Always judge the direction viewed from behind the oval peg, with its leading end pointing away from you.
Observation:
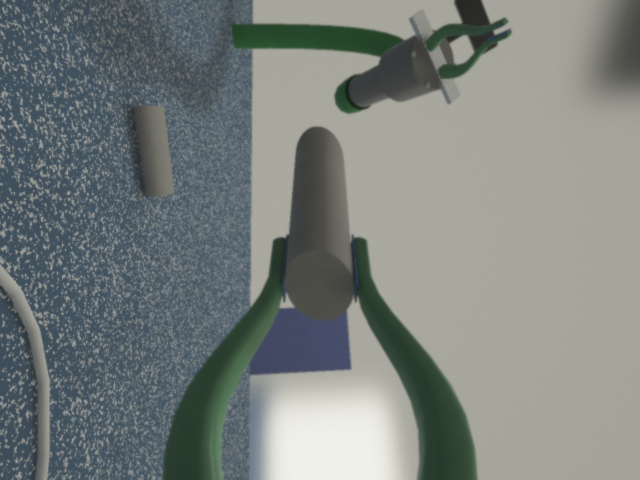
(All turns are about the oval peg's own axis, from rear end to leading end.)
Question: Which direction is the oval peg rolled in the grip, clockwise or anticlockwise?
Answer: Anticlockwise
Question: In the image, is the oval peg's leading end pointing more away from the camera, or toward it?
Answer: Away
